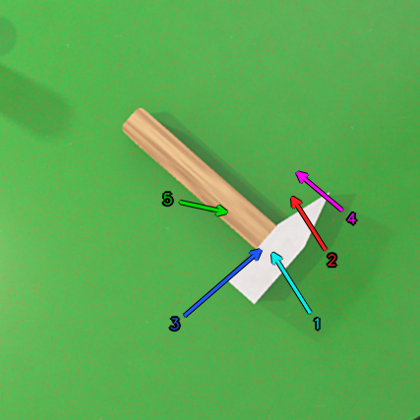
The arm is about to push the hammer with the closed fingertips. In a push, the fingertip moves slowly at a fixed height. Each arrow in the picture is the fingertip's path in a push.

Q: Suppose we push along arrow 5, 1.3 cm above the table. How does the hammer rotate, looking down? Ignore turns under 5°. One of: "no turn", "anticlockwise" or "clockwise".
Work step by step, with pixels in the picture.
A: The push goes from [180, 202] to [225, 212].
In the picture, it goes mostly right.
The center of mass is at [269, 245].
The push's line passes above the center of mass.
Pushing right, above the center of mass, turns it clockwise.
Answer: clockwise
